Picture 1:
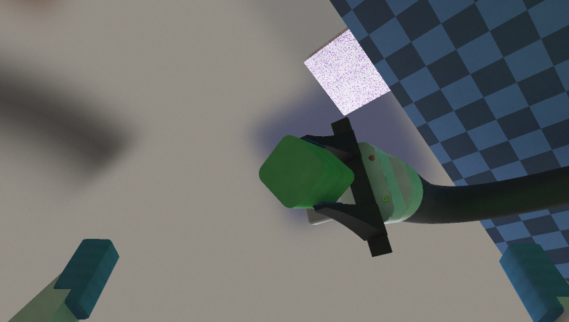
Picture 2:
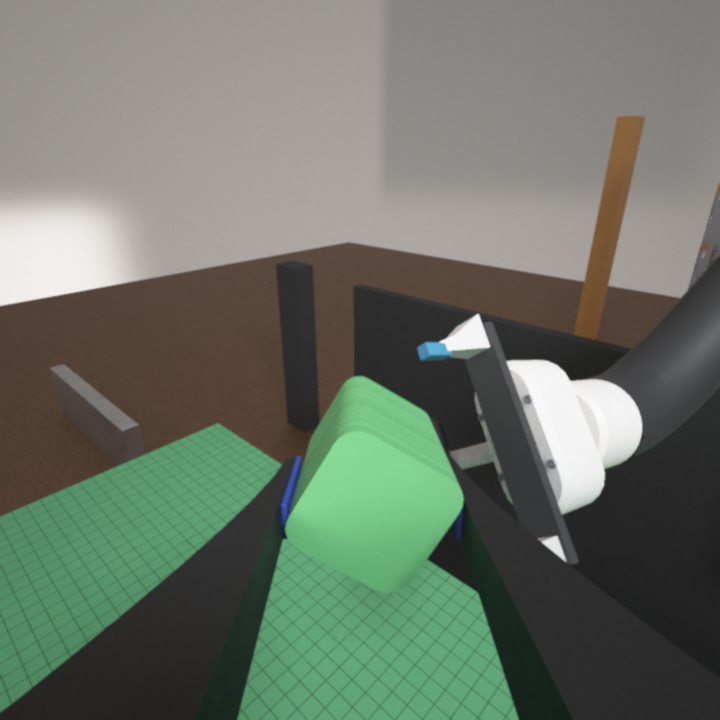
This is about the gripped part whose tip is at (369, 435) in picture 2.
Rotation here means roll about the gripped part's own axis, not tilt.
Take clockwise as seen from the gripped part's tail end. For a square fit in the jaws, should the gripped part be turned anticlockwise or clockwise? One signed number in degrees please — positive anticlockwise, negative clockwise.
31
